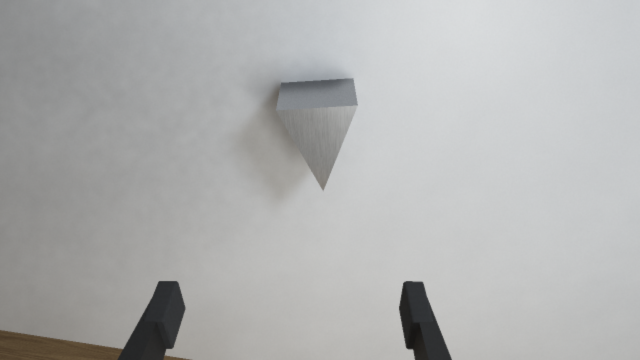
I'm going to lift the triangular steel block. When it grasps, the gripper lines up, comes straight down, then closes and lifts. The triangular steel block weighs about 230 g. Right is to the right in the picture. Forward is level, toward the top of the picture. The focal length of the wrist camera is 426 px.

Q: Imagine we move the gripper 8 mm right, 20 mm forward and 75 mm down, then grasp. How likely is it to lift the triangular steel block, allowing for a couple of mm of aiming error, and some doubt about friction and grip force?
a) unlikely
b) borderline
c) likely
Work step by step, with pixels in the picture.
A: Open fingertips: [232, 140] and [397, 141]
Their height above the table: 36 mm
Way in: clear.
Between the pads: nothing. They close 3 mm short of it.
Answer: a

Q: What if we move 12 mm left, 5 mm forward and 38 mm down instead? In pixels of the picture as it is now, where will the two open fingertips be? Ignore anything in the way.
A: [176, 215] and [361, 216]

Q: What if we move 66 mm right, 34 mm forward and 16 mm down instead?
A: [365, 194] and [594, 195]
